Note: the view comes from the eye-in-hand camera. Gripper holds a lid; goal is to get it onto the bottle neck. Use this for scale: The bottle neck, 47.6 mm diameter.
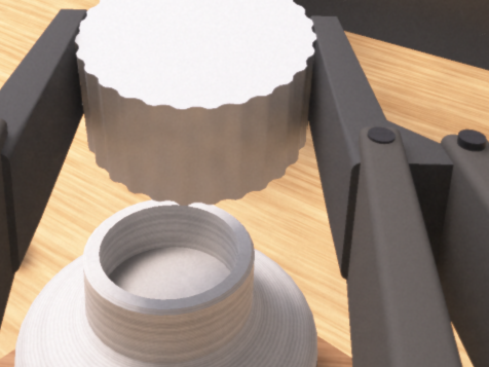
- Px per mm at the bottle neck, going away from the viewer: 2.4
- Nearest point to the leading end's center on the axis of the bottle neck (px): (170, 111)
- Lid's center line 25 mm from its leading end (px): (196, 39)
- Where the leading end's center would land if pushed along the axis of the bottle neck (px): (195, 259)
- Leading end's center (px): (198, 120)
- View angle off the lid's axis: 48.5°
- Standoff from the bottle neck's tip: 42.8 mm
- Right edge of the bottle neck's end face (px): (251, 245)
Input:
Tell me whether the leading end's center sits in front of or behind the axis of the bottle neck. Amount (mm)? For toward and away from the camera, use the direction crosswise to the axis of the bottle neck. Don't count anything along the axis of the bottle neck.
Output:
In front, 4.9 mm
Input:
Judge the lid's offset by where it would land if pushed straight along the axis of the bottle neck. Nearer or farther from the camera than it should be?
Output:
nearer
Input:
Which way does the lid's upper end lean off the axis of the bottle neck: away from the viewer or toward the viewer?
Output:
Toward
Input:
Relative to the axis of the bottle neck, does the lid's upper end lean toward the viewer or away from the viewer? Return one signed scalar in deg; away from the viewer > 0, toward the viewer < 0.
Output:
-11.9
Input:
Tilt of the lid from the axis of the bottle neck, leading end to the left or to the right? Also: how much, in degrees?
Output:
Right, 1.6°
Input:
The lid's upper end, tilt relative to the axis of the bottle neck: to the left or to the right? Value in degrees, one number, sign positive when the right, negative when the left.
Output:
-1.6
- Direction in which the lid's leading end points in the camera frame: [-0.02, 0.85, 0.52]
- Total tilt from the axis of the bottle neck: 12.0°
